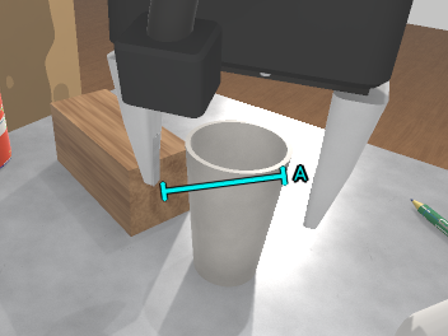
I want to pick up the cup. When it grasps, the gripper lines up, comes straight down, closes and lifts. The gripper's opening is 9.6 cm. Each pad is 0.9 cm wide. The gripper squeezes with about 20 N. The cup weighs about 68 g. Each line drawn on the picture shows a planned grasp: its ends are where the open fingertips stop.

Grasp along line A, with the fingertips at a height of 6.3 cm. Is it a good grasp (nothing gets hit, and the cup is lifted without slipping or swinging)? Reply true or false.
true
